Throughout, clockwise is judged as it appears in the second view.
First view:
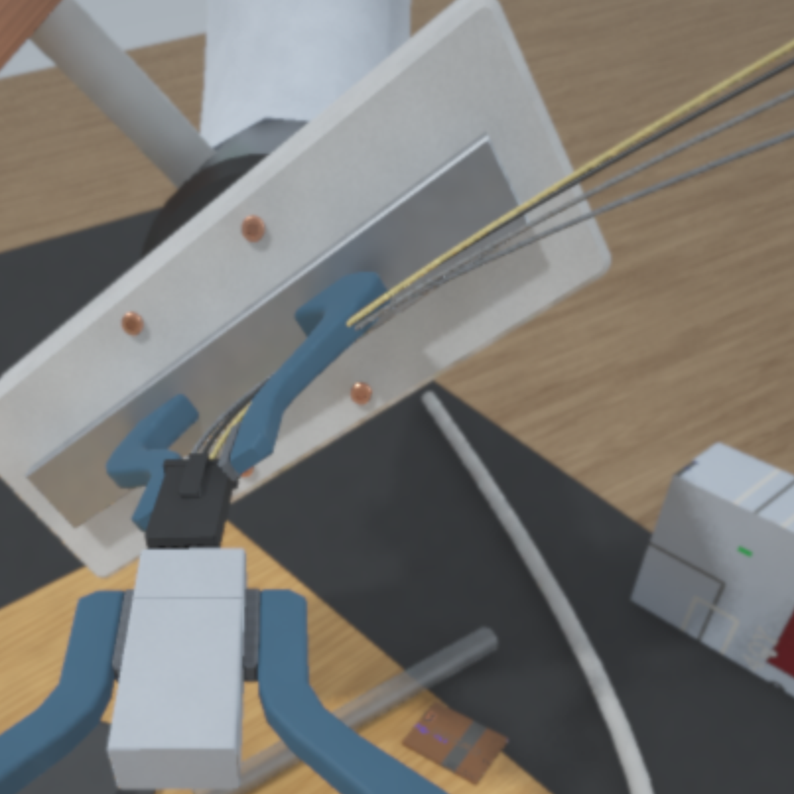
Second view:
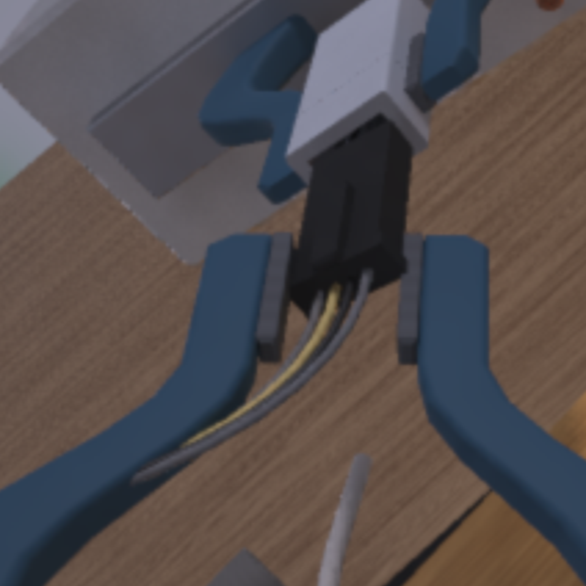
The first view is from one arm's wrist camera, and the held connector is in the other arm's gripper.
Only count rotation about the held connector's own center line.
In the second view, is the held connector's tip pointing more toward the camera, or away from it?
away
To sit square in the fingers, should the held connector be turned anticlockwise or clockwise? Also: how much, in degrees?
clockwise, 31.8°
